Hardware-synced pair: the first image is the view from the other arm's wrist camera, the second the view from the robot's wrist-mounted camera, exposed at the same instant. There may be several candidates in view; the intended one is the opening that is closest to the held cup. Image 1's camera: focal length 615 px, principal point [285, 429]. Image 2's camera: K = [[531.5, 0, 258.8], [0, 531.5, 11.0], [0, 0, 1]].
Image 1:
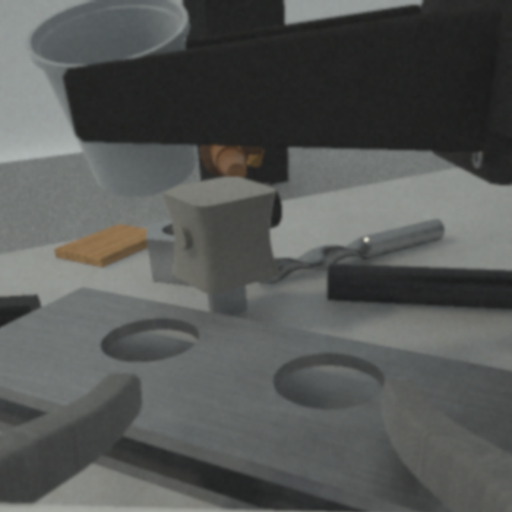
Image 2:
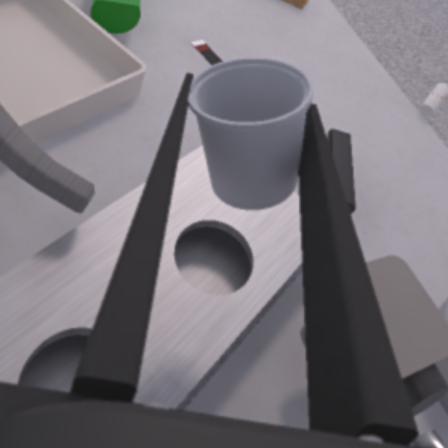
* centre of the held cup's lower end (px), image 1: [146, 166]
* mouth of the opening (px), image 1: [150, 338]
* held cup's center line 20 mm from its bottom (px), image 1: [125, 92]
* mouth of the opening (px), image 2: [214, 255]
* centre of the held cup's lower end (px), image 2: [254, 178]
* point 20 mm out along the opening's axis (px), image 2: [228, 222]
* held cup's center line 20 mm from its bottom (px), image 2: [251, 127]
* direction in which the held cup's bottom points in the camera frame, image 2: [0.03, 0.92, 0.40]
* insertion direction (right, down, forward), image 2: [-0.29, 0.83, 0.48]
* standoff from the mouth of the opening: 52 mm
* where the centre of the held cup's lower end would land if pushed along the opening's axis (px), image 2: [214, 272]
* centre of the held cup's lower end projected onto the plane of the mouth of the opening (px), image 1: [171, 335]
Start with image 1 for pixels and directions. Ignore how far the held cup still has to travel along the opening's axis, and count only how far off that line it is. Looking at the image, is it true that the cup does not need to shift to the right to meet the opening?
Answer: Yes
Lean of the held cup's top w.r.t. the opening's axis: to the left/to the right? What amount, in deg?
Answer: 7 degrees left
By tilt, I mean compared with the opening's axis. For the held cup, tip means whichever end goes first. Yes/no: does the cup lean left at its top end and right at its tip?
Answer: yes
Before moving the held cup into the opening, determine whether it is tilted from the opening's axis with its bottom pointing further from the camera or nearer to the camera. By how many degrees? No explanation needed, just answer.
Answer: 19 degrees further
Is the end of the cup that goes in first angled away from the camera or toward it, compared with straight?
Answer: away
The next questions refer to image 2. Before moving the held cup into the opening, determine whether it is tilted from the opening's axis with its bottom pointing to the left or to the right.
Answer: right
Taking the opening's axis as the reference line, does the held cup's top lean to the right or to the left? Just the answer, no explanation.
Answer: left
